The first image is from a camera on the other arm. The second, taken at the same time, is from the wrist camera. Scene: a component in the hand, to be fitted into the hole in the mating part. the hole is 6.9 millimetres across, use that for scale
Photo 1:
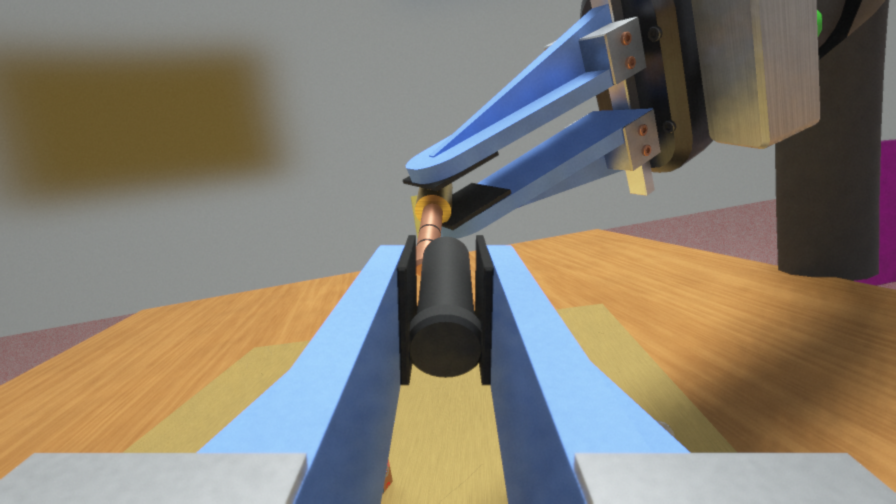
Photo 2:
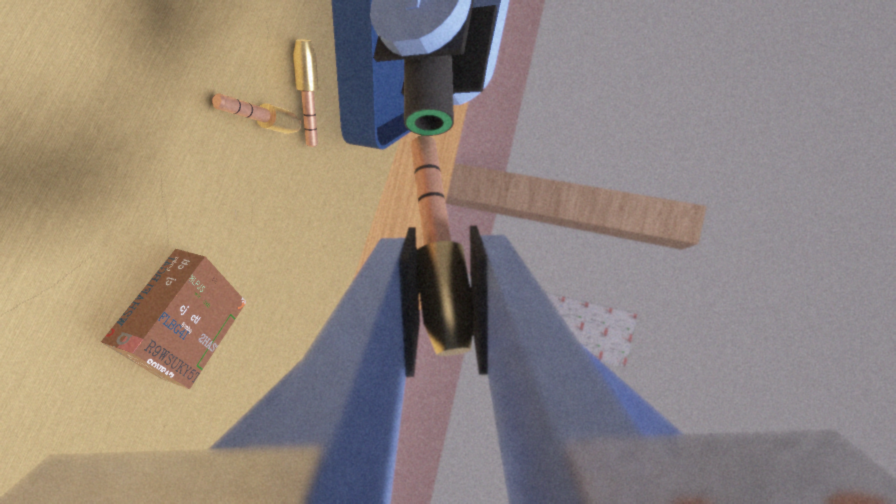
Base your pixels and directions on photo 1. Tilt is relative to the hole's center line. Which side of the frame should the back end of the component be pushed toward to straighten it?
Left
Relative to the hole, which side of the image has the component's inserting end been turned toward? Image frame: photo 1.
Left
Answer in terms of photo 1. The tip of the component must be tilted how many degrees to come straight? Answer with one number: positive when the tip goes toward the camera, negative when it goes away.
+8°
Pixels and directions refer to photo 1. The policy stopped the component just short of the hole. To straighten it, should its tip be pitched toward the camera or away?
Its tip should be pitched toward the camera.
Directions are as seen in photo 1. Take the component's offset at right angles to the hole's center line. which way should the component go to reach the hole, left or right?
right
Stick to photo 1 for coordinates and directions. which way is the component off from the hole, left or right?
left
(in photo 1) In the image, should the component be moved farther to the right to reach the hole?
Yes
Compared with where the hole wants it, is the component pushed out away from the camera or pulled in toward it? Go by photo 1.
Pushed out
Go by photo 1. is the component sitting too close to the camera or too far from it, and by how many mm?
too far from the camera, 4.5 mm
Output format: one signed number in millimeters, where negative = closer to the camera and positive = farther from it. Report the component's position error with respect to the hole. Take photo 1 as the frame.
4.5
